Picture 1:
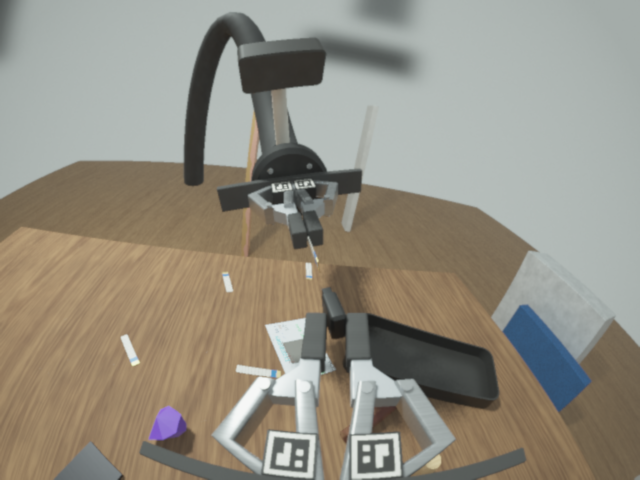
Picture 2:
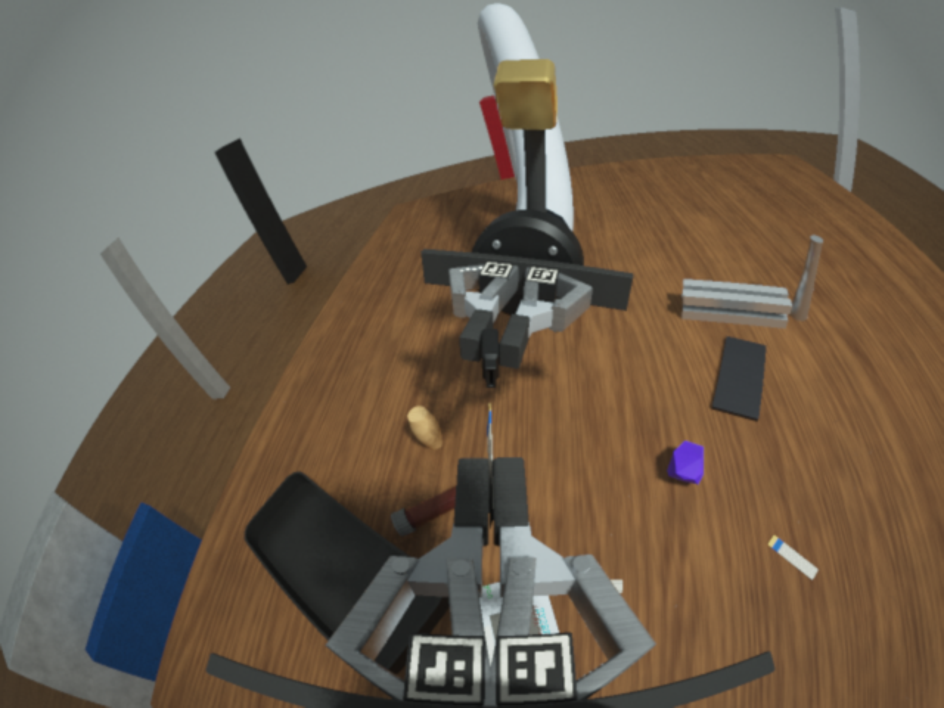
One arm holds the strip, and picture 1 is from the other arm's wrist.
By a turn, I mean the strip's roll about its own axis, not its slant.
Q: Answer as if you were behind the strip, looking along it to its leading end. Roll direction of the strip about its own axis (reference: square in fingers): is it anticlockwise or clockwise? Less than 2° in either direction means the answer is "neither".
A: clockwise
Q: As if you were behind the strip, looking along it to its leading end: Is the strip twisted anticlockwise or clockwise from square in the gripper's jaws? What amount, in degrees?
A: clockwise, 7°
